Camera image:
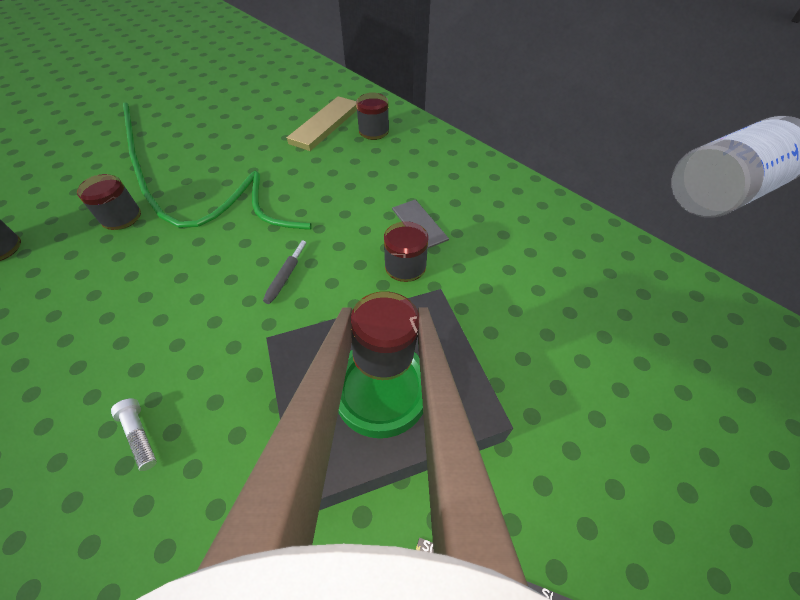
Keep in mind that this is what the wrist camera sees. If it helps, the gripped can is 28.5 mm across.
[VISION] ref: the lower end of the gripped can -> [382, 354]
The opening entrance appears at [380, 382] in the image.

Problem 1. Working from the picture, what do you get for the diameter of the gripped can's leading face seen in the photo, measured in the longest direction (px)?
52 px
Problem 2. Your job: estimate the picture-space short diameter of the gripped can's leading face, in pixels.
45 px
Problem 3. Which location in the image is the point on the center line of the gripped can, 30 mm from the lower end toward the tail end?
[385, 317]
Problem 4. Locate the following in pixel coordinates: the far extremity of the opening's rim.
[378, 348]
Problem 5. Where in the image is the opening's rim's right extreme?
[418, 378]
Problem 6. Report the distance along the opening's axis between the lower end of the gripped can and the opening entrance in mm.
11 mm
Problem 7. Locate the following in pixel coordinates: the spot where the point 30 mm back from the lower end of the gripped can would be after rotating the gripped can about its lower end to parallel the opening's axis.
[380, 319]
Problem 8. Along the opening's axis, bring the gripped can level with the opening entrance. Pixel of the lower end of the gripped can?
[383, 365]
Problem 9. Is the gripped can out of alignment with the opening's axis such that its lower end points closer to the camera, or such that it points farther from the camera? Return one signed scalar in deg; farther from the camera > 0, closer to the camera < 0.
-2
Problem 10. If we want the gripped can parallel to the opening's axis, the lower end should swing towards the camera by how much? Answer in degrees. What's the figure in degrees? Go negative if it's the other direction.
-2
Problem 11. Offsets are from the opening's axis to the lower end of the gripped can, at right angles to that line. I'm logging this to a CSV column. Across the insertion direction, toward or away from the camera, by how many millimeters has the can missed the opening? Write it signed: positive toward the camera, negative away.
-9
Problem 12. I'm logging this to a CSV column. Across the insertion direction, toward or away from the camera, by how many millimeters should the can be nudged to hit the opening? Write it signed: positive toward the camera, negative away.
9
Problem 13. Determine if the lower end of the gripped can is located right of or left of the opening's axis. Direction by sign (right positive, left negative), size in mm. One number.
2
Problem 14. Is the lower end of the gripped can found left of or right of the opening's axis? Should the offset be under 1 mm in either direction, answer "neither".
Right
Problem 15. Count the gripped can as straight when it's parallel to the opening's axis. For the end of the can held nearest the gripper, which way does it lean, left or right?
right
